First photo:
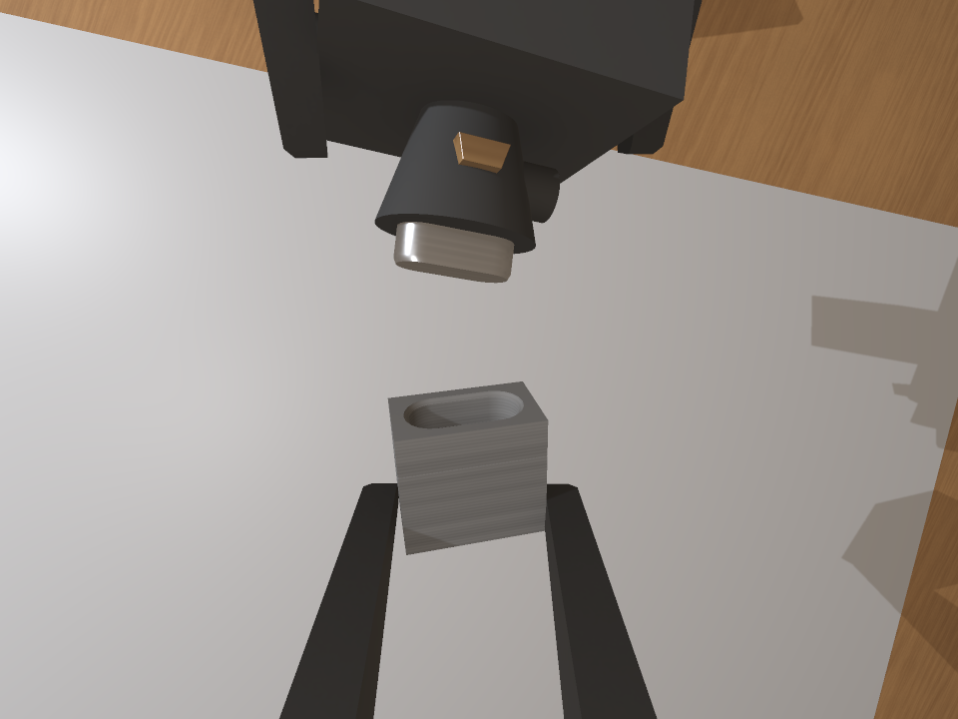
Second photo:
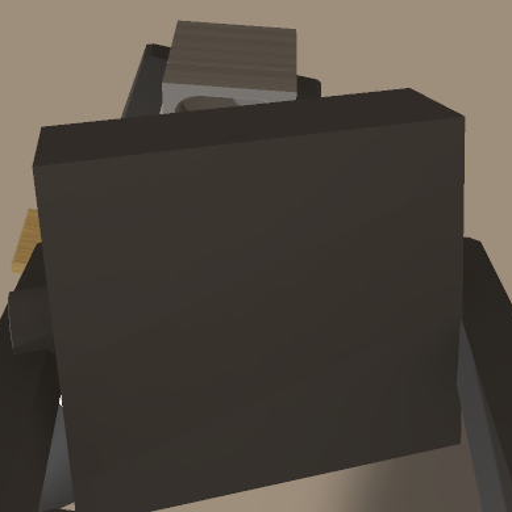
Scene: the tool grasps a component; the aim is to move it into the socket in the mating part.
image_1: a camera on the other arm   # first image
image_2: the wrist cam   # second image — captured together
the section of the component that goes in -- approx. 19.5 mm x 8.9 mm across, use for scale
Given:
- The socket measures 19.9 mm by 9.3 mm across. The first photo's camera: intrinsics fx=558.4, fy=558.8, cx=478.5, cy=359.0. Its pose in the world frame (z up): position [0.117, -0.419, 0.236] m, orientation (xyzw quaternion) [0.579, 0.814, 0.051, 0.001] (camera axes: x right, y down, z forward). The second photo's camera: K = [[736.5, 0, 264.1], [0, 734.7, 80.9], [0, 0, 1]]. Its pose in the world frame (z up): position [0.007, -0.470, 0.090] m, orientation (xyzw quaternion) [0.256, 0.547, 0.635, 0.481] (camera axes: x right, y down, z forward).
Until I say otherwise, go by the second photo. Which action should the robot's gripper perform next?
Tilt the component's tail end 12° left and 25° to the far side, pivoting on its leading end. Twist it 4° clockwise, as seen from its tail end. Move the component 0.7 mm right and 1.8 mm to the far side. Then guide it straight in.
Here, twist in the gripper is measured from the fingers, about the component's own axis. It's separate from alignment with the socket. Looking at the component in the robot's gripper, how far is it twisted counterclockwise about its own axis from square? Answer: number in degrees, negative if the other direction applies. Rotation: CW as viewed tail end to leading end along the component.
3
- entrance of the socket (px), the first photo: (464, 408)
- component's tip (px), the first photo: (452, 272)
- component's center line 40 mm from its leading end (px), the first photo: (480, 32)
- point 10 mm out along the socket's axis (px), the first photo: (461, 357)
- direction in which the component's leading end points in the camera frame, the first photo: [-0.11, 0.99, -0.03]
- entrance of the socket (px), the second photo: (228, 119)
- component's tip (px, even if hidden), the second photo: (215, 197)
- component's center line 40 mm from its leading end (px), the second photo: (270, 318)
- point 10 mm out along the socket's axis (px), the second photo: (224, 151)
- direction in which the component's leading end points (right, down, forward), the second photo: [-0.23, -0.21, 0.95]
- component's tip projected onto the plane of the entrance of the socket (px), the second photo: (225, 111)
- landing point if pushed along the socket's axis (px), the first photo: (459, 404)
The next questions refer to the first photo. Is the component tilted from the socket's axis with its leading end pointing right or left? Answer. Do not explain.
left
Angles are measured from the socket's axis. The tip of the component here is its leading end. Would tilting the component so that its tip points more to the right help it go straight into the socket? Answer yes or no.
yes
